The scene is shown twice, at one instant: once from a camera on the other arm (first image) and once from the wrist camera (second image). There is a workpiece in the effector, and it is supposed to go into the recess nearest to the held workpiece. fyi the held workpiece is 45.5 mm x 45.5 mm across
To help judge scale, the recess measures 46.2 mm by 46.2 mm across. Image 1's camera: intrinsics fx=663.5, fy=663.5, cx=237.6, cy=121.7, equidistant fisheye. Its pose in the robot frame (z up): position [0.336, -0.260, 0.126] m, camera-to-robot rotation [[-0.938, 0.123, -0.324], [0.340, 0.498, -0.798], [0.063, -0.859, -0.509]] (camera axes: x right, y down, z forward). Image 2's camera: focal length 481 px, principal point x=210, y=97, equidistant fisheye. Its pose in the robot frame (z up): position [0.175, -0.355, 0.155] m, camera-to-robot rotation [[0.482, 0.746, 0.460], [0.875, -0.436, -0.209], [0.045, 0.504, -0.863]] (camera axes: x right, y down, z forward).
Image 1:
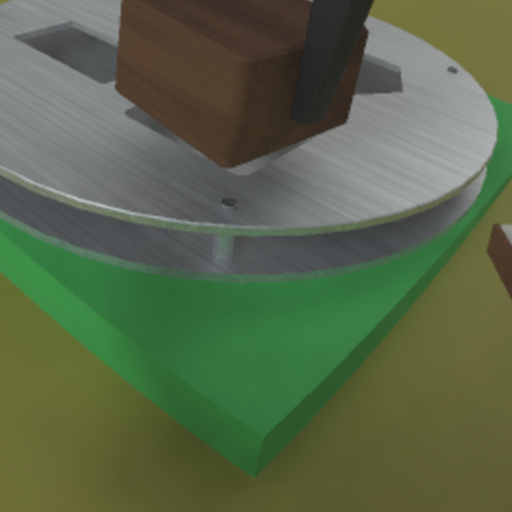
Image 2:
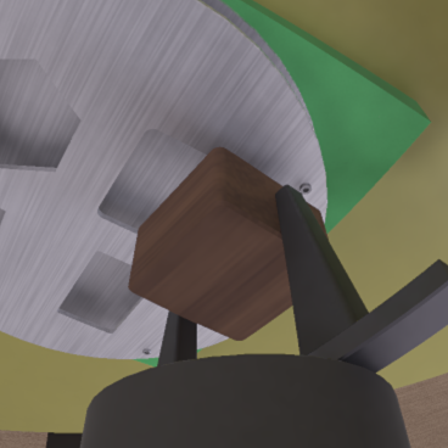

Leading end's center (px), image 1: x=231, y=106
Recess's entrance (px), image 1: x=231, y=118
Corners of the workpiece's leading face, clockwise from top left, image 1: x=115, y=90, x=235, y=60, x=346, y=123, x=225, y=170
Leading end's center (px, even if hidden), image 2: x=229, y=222
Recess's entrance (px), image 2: x=177, y=201
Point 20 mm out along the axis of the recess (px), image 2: x=172, y=240
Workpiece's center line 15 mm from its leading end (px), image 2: x=230, y=254
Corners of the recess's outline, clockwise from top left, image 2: x=149, y=125, x=267, y=184, x=200, y=261, x=94, y=214
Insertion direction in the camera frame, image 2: [0.02, -0.47, 0.88]
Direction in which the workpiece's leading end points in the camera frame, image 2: [0.00, -0.44, 0.90]
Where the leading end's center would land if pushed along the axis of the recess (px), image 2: x=228, y=198
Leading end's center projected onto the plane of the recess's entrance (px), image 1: x=226, y=148
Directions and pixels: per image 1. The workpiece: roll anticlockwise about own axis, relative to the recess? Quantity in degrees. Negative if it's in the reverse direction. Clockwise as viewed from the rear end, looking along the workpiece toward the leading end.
-7.1
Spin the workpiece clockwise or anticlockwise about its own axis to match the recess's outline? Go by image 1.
Anticlockwise
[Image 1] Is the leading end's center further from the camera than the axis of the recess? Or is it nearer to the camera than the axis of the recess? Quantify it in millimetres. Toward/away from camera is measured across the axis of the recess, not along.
18 mm nearer
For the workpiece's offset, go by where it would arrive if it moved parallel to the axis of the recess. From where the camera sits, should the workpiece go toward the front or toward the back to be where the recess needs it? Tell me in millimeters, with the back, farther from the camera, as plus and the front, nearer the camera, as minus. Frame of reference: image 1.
+18 mm
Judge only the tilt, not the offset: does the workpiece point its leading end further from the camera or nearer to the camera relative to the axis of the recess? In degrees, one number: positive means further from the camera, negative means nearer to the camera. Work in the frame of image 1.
1.4
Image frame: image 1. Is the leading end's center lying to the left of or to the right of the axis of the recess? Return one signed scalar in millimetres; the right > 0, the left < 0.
0
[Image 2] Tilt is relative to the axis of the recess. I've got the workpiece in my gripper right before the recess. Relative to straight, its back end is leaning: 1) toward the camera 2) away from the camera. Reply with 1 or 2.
1
